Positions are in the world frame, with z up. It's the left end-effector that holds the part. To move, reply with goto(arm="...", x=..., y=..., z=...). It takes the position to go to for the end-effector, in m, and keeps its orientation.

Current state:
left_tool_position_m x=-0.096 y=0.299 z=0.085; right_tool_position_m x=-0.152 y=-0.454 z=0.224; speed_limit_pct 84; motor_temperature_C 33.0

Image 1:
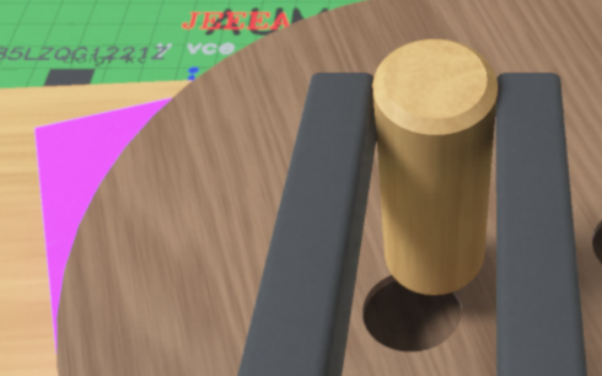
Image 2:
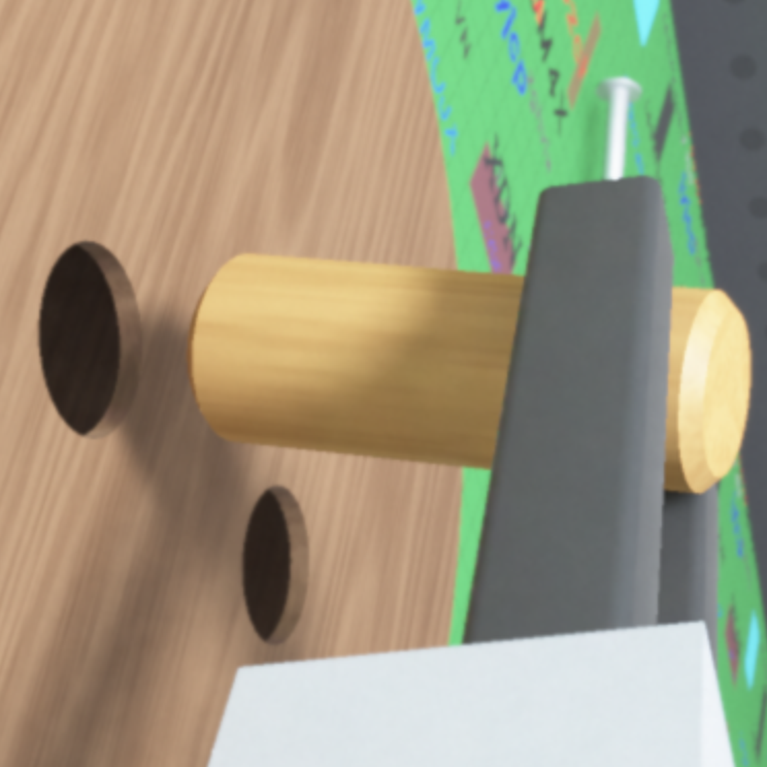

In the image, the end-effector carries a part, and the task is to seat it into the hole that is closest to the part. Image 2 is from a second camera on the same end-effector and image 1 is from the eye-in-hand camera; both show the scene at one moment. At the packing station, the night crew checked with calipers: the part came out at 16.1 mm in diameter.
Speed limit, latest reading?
84%

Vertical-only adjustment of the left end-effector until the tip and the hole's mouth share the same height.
goto(arm="left", x=-0.096, y=0.299, z=0.075)

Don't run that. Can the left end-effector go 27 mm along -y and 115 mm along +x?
goto(arm="left", x=0.019, y=0.272, z=0.085)
